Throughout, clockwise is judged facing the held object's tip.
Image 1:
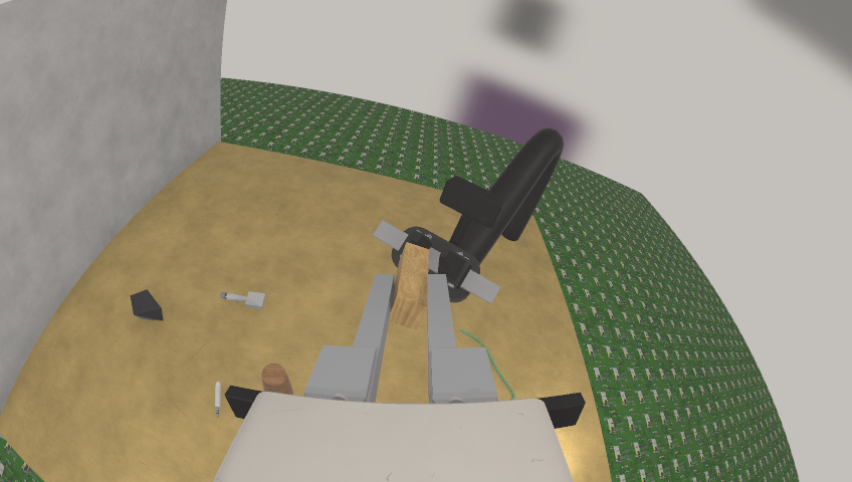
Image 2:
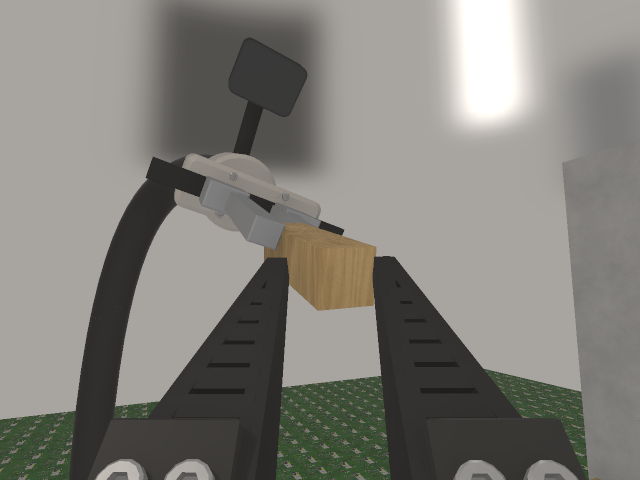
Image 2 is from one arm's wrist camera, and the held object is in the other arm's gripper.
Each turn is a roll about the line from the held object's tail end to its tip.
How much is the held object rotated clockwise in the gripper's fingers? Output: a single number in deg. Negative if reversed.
-20
